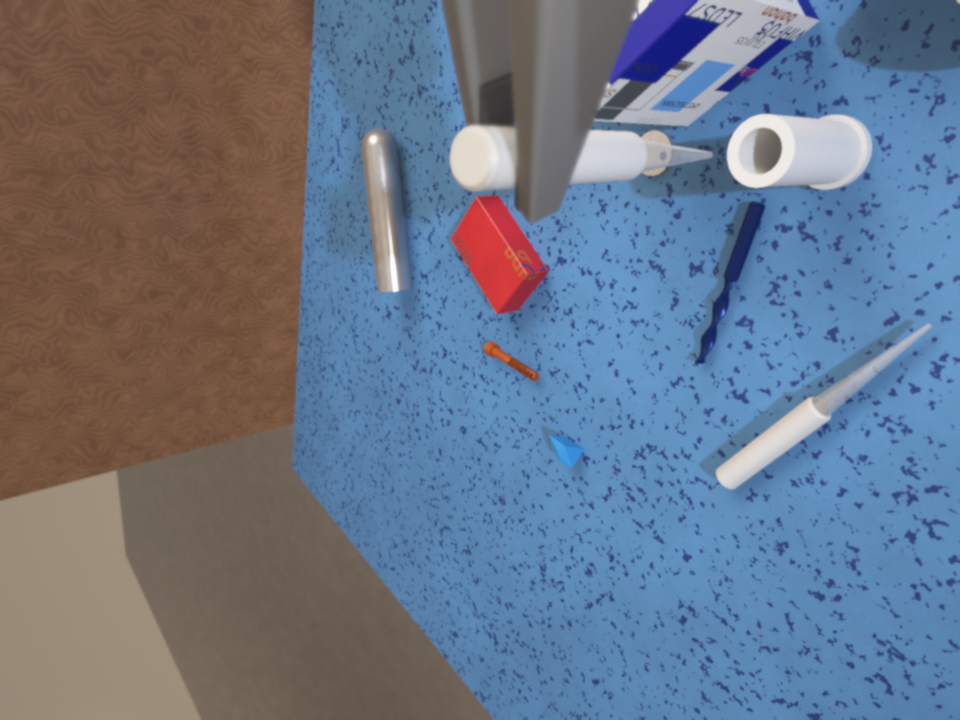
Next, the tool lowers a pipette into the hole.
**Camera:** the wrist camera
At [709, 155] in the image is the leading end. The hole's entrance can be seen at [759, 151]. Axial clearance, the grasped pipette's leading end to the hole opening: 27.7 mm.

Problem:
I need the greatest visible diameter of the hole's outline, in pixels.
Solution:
50 px
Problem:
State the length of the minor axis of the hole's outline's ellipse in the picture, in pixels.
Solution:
42 px
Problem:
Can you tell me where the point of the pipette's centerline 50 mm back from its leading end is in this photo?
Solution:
[629, 156]
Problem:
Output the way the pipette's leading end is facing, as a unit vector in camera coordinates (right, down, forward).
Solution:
[0.65, -0.23, 0.72]
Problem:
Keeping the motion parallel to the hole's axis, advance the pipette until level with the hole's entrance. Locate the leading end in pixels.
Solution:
[755, 155]
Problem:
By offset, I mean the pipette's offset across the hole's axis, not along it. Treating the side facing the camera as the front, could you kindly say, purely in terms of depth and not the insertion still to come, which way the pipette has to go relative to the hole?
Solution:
Toward the front
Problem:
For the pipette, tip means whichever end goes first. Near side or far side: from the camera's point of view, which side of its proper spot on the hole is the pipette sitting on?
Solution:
Far side
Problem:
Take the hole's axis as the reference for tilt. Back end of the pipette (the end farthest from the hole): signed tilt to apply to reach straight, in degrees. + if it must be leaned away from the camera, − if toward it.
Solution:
9°
